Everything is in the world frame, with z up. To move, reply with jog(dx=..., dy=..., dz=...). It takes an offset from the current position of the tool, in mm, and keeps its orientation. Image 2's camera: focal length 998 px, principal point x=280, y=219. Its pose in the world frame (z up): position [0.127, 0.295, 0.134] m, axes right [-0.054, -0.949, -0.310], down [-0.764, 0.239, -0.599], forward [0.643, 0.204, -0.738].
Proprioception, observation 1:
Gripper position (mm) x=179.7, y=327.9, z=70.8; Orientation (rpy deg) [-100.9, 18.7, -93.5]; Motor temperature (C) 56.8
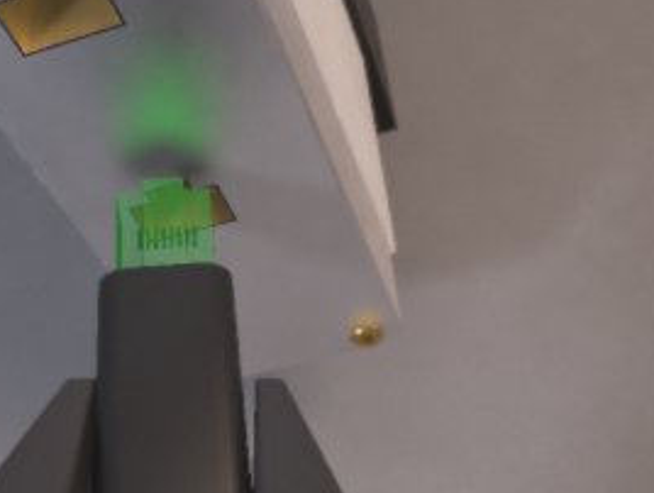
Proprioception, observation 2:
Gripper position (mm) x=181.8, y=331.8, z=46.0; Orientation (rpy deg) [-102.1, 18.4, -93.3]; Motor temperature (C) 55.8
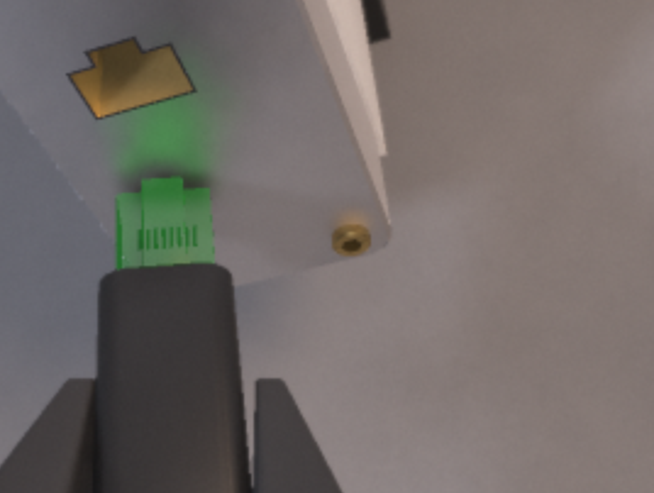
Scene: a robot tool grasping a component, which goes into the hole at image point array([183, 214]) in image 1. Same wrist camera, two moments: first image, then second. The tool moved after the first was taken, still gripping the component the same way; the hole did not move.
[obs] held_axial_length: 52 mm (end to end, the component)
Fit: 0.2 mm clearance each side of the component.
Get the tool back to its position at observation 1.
jog(dx=-2.1, dy=-3.9, dz=24.8)
